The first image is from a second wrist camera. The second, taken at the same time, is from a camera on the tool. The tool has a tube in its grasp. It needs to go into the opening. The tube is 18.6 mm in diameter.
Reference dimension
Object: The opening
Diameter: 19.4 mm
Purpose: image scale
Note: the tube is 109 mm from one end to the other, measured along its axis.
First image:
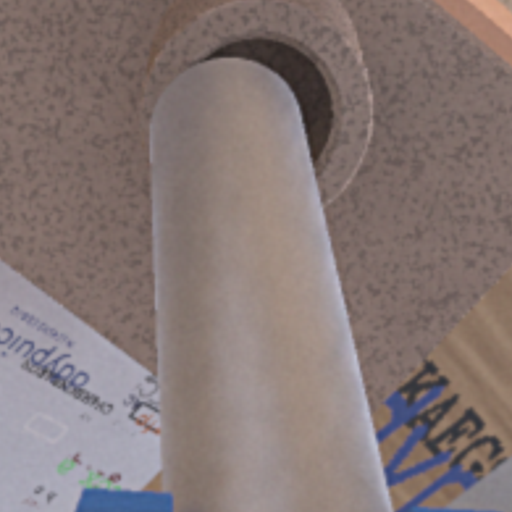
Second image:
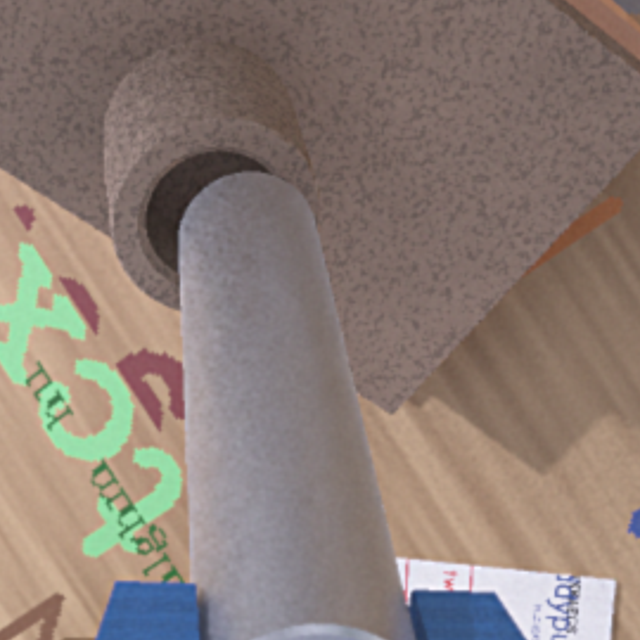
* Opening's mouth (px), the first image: x=255, y=119
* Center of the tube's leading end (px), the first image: x=225, y=132
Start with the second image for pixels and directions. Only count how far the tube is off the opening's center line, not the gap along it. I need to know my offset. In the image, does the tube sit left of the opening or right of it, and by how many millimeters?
Right of it, 3.6 mm
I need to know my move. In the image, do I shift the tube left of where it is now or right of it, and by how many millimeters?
Left of it, 3.6 mm
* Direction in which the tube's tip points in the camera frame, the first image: [0.03, -0.56, 0.82]
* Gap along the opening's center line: 6.3 mm
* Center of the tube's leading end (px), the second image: x=247, y=240
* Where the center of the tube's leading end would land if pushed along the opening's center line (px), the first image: x=225, y=120
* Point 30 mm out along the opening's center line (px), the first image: x=257, y=185
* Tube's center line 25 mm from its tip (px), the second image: x=257, y=312
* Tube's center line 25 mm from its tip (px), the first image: x=236, y=213
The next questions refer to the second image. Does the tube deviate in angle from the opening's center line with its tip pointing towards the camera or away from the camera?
Away
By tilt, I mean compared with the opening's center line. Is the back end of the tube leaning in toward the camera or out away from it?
toward
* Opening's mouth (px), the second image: x=216, y=221
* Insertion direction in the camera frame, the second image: [-0.03, -0.65, 0.76]
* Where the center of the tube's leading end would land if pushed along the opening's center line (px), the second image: x=242, y=219
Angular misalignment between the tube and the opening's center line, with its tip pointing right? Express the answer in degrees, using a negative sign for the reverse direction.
2
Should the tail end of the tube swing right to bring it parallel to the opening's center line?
Yes
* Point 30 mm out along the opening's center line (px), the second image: x=237, y=330
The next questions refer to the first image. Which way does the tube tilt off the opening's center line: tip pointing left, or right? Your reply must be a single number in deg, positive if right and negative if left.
-3
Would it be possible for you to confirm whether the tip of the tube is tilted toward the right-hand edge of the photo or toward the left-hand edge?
It is tilted toward the left-hand edge.
